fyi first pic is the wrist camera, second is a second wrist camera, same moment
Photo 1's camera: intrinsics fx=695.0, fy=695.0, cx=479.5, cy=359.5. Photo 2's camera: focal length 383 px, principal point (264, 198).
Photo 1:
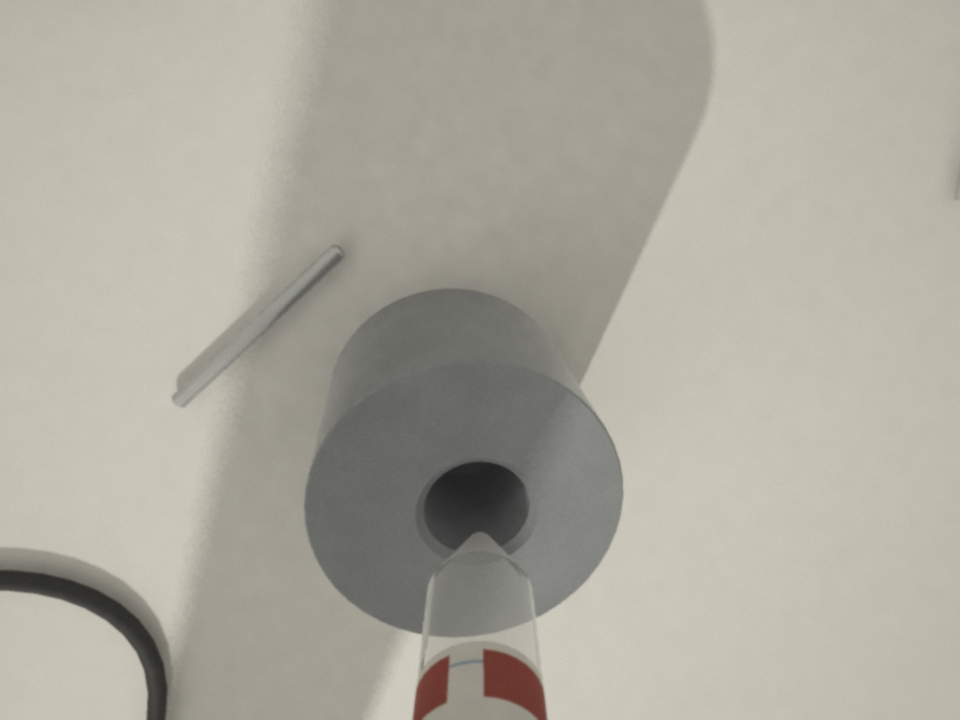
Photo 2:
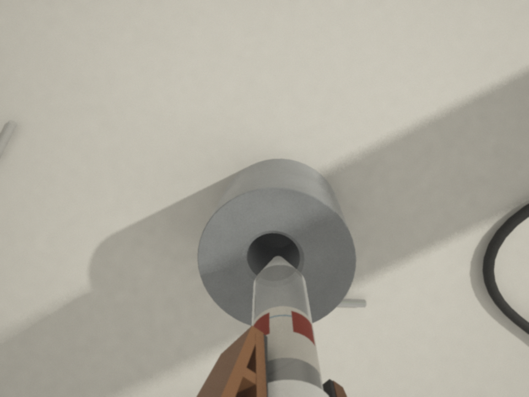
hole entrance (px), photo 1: (477, 513)
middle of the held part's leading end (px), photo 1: (479, 542)
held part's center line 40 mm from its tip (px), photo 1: (479, 672)
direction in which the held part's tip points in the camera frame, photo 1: [0.00, -0.32, 0.95]
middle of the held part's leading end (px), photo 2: (278, 261)
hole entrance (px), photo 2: (273, 259)
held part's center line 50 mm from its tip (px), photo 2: (283, 342)
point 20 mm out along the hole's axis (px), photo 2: (271, 281)
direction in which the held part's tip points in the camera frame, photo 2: [0.00, -0.40, 0.92]
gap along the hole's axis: 6.4 mm
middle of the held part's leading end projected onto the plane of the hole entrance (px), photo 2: (278, 254)
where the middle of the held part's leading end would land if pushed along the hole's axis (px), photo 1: (476, 526)
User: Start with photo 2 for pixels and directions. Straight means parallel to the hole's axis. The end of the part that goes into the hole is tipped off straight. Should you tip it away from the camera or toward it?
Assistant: away
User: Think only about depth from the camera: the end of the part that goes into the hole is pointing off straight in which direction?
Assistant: Toward the camera
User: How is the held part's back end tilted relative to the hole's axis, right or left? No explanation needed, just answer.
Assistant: right
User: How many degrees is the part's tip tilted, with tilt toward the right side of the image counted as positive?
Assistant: -4°
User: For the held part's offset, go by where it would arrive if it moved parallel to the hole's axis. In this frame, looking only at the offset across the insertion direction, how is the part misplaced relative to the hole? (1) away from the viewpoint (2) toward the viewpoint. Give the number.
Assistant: 2
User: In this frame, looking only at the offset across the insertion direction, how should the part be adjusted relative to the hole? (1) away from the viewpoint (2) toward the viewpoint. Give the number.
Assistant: 1
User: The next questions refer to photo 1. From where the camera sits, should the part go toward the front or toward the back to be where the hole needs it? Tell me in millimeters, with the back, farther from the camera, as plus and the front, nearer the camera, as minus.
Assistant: -3.5 mm
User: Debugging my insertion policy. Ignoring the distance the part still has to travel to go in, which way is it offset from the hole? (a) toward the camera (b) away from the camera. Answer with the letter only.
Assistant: b
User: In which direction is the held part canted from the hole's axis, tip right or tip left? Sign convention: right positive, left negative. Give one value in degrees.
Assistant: 6
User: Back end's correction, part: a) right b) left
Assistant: a
